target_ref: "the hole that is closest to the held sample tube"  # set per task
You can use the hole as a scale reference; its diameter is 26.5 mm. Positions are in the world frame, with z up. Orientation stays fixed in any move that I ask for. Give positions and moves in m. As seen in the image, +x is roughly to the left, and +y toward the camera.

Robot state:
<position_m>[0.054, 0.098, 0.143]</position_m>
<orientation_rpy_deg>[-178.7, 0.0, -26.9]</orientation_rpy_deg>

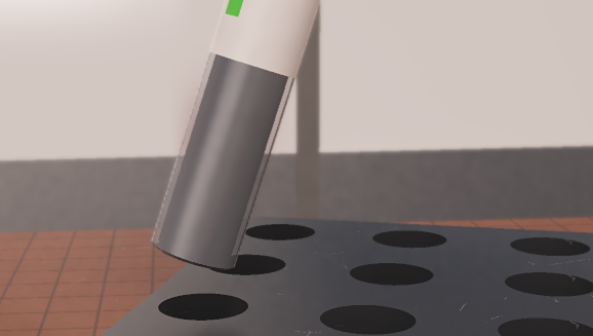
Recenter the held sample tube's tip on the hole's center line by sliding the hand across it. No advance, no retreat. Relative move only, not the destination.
[-0.003, 0.001, 0.000]
